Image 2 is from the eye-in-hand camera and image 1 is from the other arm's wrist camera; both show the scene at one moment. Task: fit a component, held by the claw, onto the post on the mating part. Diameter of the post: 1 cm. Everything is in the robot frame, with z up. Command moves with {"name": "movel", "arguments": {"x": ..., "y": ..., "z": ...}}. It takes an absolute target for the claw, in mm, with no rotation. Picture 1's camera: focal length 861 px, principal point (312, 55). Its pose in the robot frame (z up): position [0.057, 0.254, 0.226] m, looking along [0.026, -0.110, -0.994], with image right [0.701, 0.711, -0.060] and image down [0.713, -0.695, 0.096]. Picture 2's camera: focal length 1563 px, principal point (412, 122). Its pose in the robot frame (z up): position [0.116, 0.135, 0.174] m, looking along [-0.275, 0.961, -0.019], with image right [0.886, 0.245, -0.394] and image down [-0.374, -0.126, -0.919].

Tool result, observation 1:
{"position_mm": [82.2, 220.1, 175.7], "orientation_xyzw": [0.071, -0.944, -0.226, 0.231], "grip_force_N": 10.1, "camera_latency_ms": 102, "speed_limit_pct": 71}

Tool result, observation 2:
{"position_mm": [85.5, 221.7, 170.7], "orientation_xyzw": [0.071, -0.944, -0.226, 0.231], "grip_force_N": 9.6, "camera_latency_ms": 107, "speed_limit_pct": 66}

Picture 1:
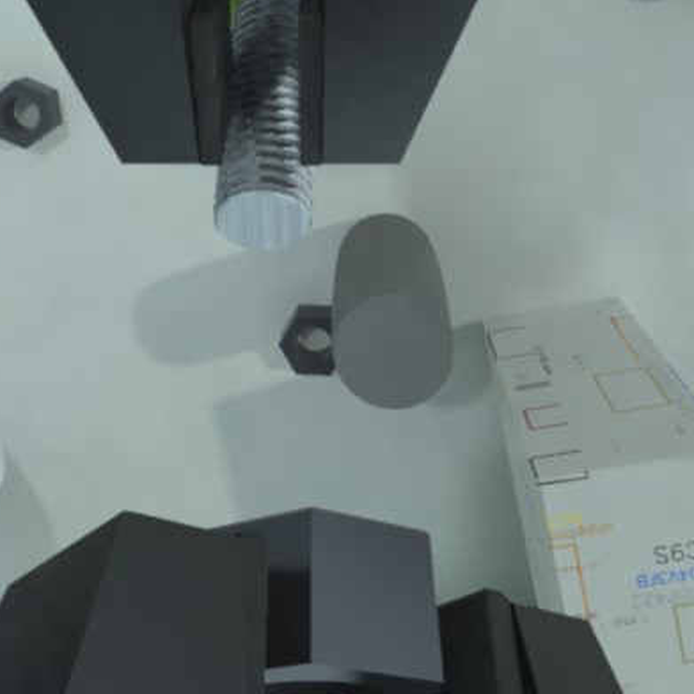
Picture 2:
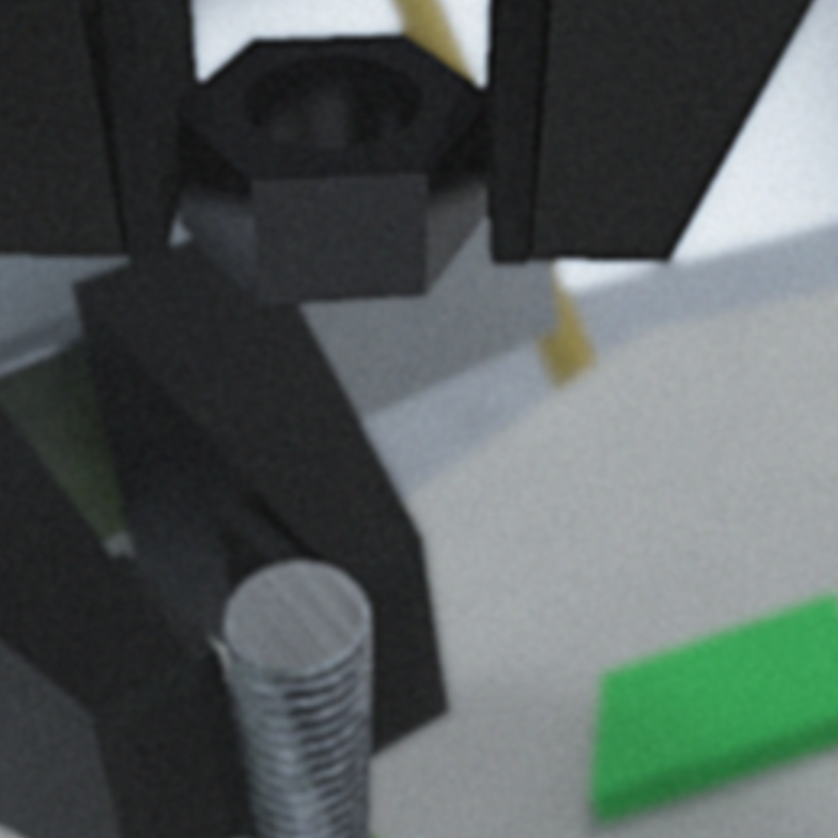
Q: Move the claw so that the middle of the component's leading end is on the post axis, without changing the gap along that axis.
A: {"name": "movel", "arguments": {"x": 82.9, "y": 217.4, "z": 170.1}}
